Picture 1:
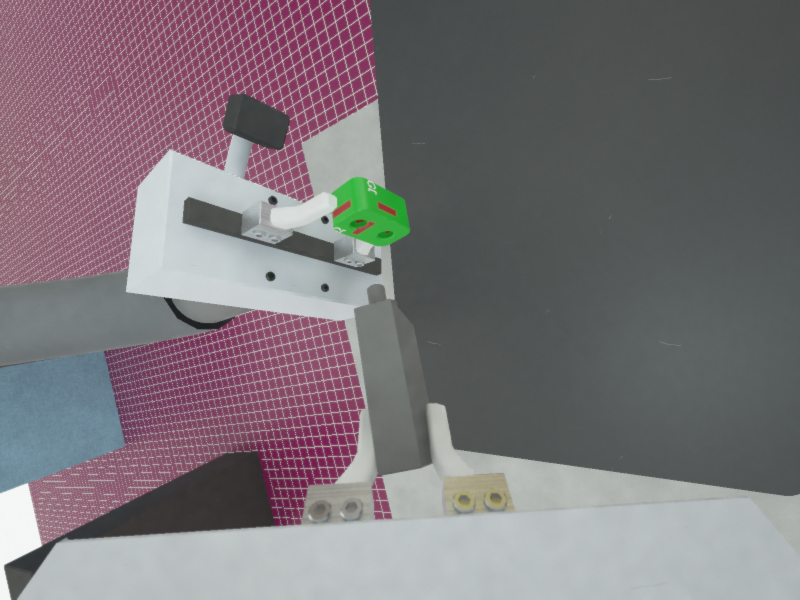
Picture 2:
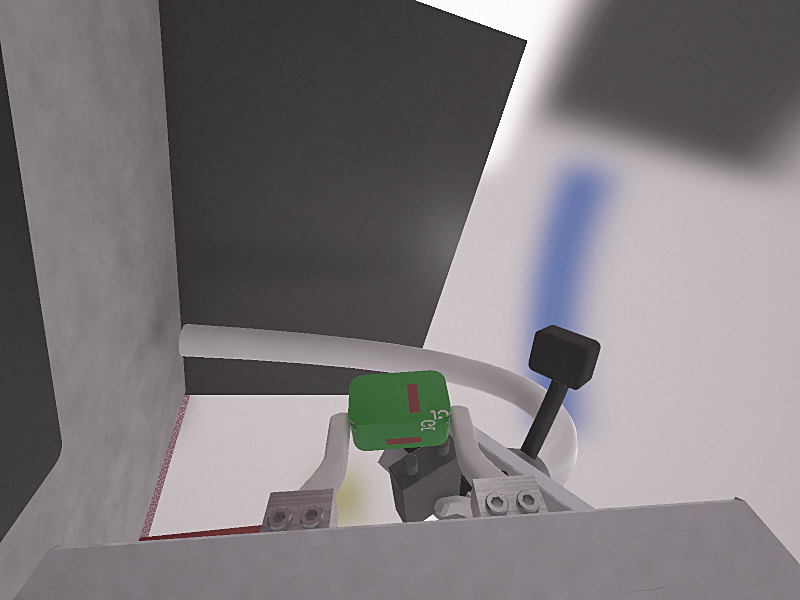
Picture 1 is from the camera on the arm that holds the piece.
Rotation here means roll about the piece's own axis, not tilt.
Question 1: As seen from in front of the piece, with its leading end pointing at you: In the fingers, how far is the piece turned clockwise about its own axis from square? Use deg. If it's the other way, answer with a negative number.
14.4

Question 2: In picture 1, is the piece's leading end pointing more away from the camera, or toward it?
Away
